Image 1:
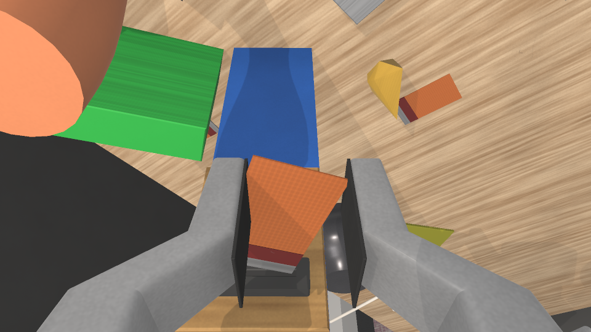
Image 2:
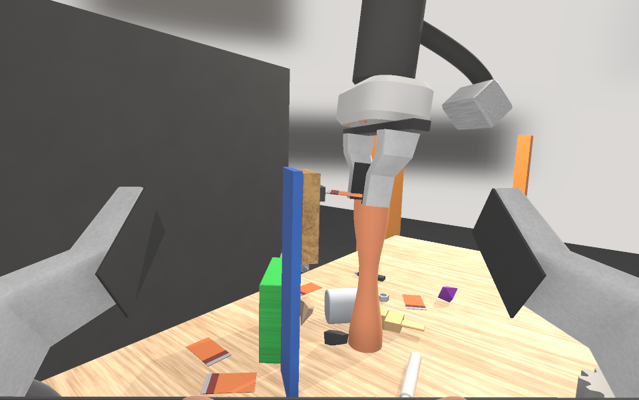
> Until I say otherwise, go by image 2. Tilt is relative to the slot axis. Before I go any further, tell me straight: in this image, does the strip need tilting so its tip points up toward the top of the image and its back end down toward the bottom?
No

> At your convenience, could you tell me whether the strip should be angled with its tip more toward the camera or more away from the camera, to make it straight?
Toward

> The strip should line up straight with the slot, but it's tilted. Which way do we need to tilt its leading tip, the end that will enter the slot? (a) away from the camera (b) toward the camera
b
